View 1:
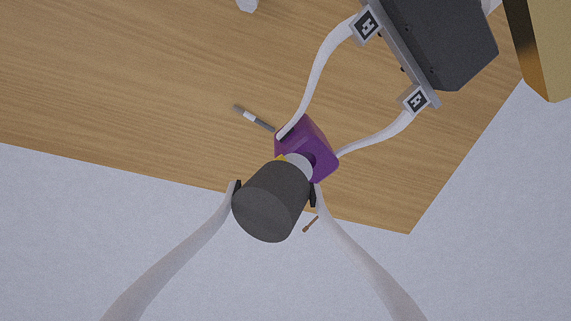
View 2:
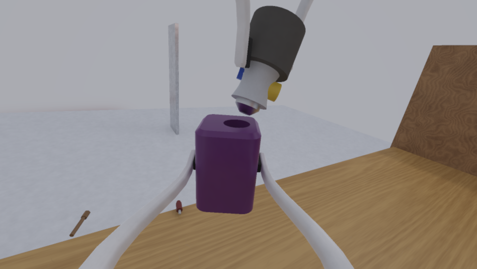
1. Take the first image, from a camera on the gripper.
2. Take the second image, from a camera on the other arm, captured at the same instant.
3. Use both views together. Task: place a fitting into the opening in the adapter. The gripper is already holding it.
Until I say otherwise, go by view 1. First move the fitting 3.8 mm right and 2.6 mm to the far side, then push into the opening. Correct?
No. Swing the fitting's back end 24.9 degrees right and 7.6 degrees to the far side, pivoting on its tip. Then make that move, and guide it straight in.
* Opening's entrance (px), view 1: (304, 162)
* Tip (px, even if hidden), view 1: (299, 164)
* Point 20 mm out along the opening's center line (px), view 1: (309, 178)
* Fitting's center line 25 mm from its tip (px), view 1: (284, 184)
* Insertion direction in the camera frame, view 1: [-0.06, -0.48, 0.88]
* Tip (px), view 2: (244, 113)
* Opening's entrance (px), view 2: (236, 123)
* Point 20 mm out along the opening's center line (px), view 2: (239, 88)
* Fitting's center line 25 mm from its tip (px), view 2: (260, 72)
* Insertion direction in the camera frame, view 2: [-0.07, 0.93, 0.36]
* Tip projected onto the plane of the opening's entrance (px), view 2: (243, 122)
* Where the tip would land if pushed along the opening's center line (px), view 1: (298, 160)
